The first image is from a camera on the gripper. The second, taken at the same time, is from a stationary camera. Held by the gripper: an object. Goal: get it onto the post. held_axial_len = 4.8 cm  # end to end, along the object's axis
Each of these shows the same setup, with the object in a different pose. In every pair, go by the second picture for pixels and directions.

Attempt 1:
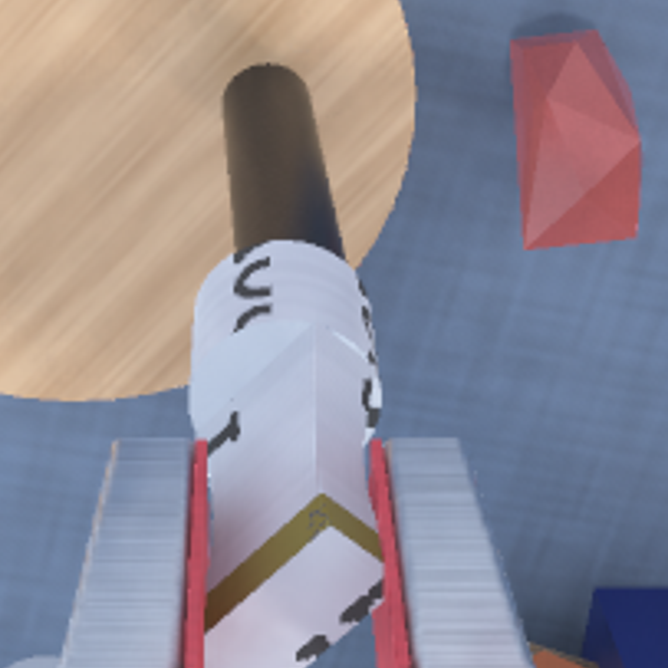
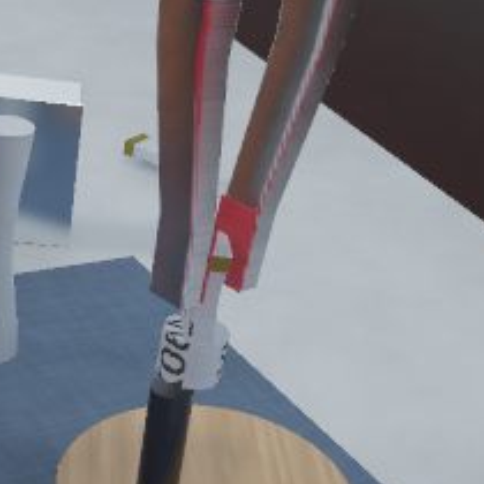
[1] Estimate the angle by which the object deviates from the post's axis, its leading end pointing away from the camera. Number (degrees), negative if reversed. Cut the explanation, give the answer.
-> -3
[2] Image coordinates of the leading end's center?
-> x=188, y=372
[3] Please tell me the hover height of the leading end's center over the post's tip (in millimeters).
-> 6 mm

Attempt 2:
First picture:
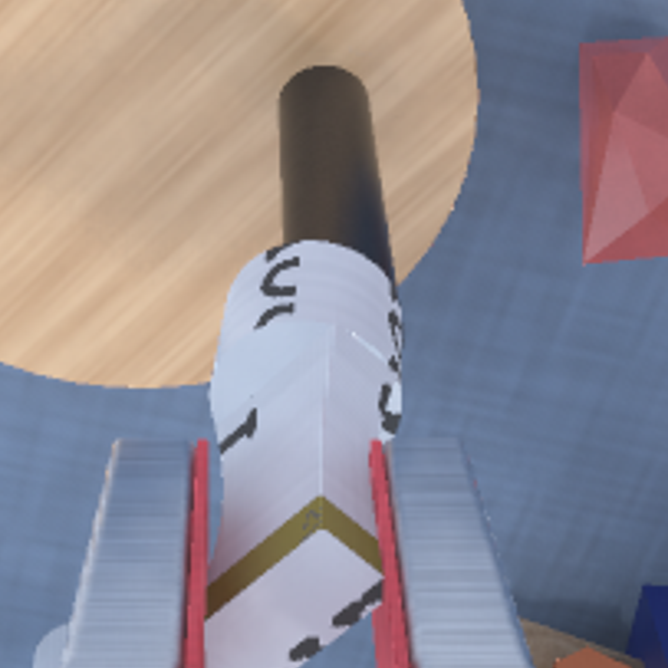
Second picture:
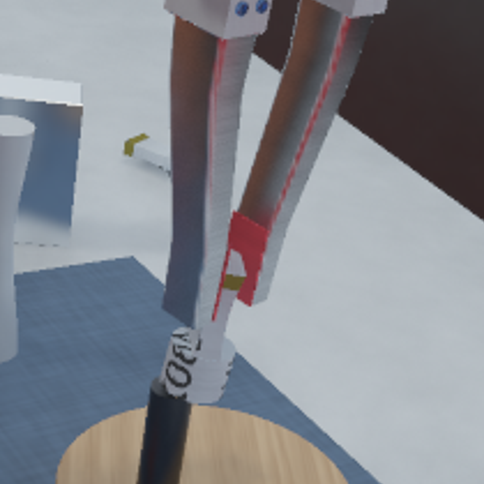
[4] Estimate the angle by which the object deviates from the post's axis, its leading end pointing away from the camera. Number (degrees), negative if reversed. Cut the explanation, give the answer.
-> -2
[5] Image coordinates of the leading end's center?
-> x=191, y=385
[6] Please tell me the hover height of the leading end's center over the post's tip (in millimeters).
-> 1 mm

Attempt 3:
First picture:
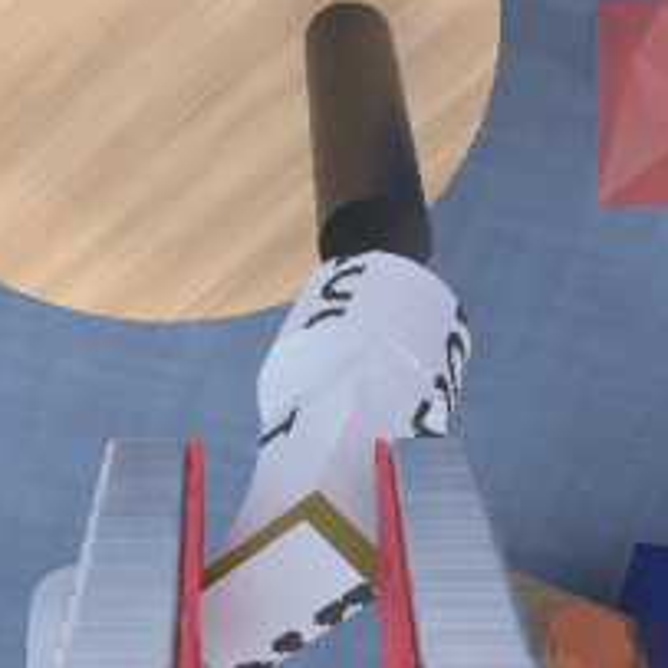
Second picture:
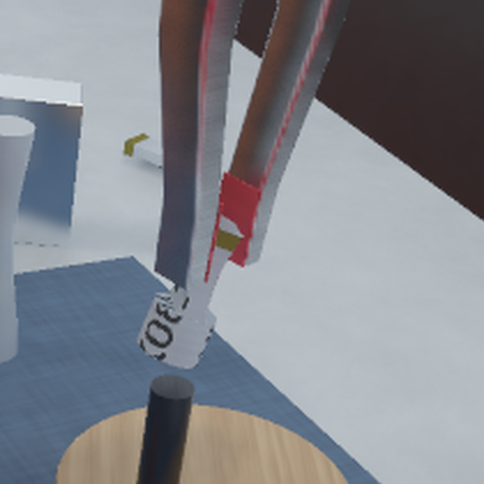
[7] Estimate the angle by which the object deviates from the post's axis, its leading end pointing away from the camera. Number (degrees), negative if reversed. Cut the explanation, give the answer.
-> -11
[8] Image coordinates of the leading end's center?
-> x=167, y=352
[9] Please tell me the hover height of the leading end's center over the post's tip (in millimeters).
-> 11 mm
